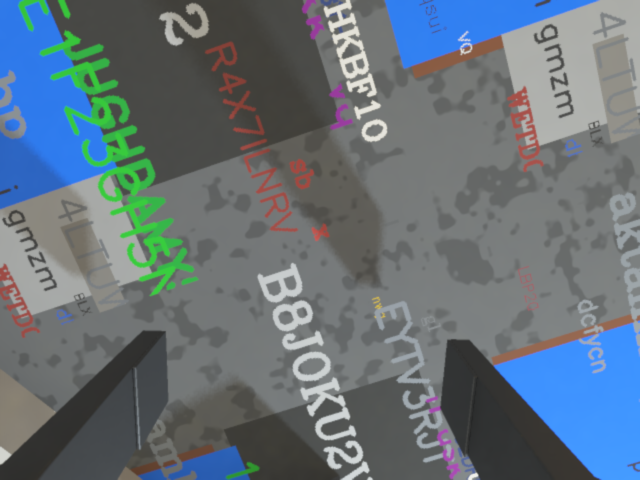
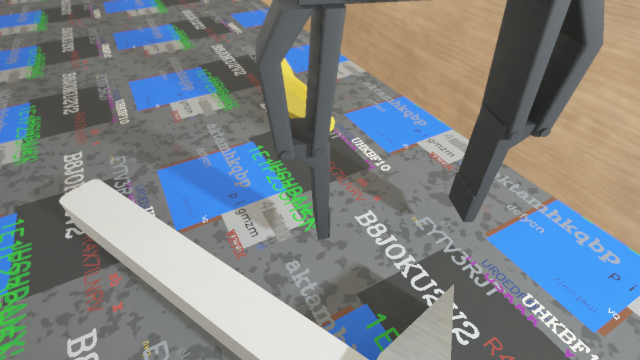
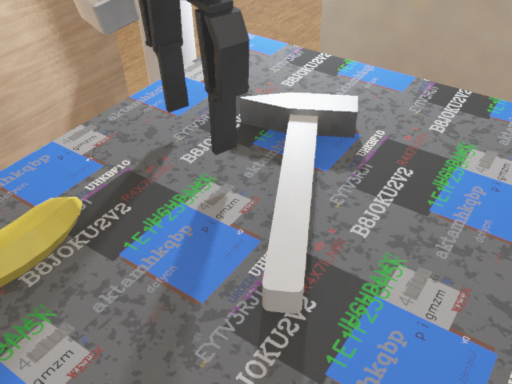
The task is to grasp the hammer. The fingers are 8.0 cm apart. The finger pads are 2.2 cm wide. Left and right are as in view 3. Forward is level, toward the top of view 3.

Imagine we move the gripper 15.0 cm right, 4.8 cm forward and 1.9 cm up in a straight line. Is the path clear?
Yes.
